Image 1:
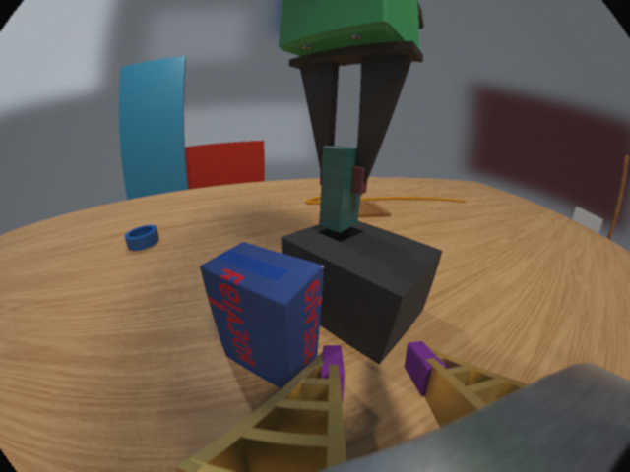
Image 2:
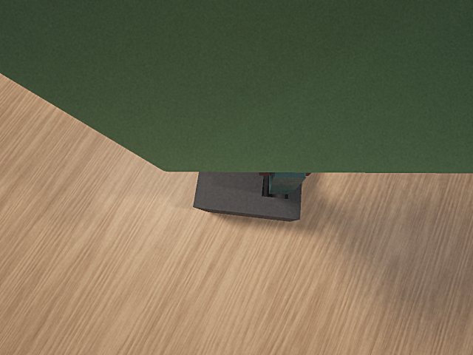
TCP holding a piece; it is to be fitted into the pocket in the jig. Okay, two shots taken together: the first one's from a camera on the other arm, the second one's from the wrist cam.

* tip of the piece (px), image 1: (338, 225)
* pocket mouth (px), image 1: (341, 231)
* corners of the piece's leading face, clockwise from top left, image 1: (320, 226), (338, 218), (356, 224), (338, 233)
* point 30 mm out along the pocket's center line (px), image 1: (344, 189)
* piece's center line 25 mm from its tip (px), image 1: (341, 189)
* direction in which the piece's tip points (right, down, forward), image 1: [-0.04, 0.90, 0.43]
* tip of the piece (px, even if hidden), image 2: (279, 179)
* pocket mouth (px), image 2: (276, 180)
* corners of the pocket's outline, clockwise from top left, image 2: (264, 163), (290, 165), (288, 199), (261, 196)
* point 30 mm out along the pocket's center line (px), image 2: (280, 170)
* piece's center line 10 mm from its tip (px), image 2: (281, 176)
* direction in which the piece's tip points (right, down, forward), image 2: [0.11, 0.24, 0.96]
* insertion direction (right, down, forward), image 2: [0.10, 0.24, 0.97]
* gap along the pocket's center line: 4.1 mm
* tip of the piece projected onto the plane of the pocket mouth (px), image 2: (279, 180)
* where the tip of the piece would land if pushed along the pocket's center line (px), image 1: (338, 230)
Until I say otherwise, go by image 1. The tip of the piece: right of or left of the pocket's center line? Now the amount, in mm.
2.2 mm left
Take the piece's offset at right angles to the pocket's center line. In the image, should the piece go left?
No
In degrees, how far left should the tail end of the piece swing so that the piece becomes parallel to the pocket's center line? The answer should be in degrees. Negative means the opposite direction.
+0.7
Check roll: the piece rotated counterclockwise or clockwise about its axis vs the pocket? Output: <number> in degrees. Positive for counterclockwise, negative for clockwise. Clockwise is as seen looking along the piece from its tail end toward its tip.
+4.8
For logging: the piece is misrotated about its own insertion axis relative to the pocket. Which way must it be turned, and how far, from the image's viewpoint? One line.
clockwise 4.8 degrees
